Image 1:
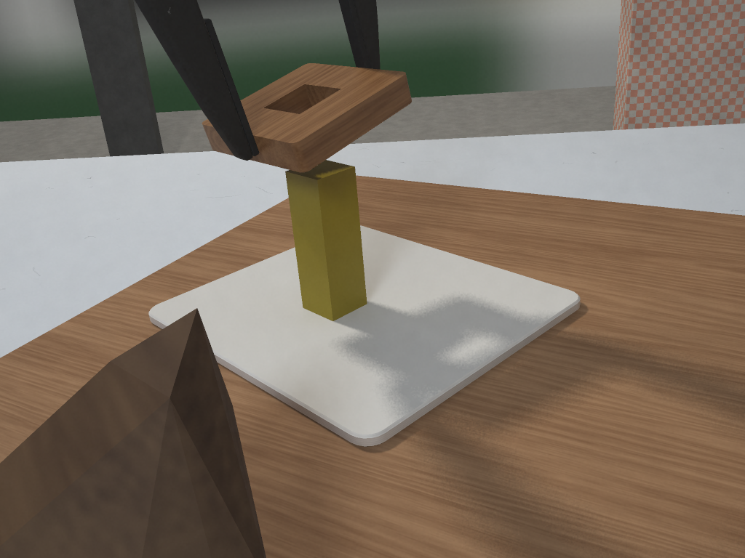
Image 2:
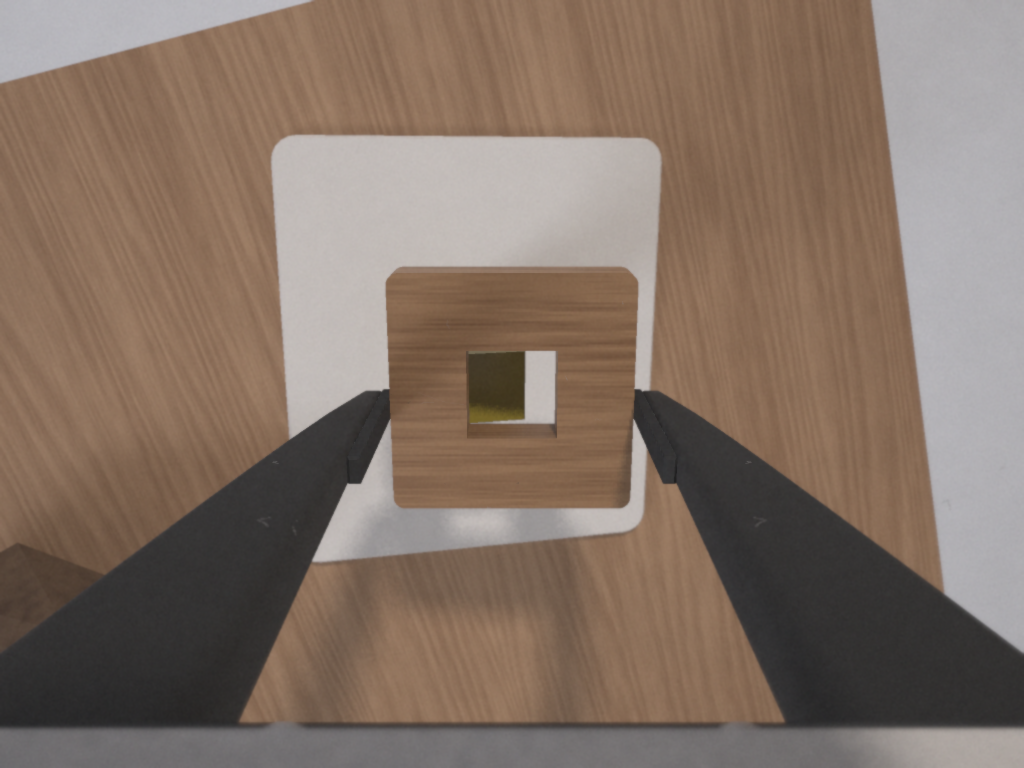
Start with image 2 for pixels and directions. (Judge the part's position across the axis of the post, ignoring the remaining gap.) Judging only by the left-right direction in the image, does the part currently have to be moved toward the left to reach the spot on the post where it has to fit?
Yes
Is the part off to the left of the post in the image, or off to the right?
It's off to the right.
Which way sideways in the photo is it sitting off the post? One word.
right
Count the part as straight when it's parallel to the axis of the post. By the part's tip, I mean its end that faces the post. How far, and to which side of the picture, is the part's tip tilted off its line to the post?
13° to the right
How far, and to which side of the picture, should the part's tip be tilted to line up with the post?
13° to the left
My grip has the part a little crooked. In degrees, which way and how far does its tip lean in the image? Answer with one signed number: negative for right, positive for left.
-13°
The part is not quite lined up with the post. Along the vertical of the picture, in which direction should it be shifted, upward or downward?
Downward
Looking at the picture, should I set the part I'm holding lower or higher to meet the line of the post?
lower
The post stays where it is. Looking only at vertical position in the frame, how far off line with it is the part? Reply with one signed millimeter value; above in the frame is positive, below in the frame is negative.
+4.9 mm
